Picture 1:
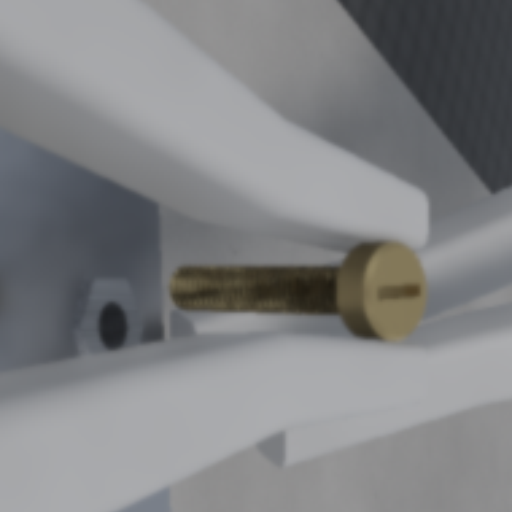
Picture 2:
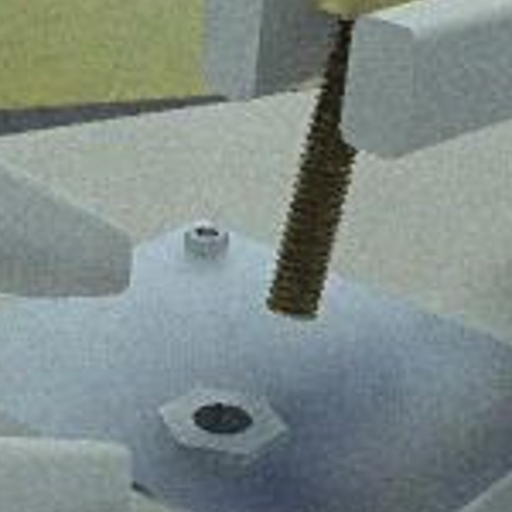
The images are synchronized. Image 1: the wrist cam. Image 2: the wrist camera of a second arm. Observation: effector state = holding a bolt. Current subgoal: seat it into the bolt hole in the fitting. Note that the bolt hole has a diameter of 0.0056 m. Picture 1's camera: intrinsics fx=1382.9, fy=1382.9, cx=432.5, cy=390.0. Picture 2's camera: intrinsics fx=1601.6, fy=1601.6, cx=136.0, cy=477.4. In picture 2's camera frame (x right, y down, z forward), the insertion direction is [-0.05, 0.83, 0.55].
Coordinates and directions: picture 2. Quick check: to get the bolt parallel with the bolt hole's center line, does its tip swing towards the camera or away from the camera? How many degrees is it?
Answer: away, 14°
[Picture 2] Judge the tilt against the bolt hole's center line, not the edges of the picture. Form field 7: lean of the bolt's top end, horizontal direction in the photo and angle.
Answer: Right, 7°
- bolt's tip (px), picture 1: x=185, y=288
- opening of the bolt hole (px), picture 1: x=113, y=326
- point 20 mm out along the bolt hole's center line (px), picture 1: x=269, y=323
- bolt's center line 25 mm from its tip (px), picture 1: x=361, y=291
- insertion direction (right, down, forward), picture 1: [-0.93, 0.00, 0.37]
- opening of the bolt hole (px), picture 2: x=222, y=419
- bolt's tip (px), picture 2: x=290, y=312
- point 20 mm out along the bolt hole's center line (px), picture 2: x=241, y=221
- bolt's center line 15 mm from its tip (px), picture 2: x=331, y=145
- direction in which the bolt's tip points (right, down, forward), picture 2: [-0.20, 0.92, 0.33]
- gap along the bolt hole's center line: 11.6 mm
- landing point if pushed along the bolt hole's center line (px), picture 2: x=277, y=423
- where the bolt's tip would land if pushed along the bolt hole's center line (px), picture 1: x=95, y=291
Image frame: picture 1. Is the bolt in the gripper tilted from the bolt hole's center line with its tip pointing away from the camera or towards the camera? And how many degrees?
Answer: away, 16°
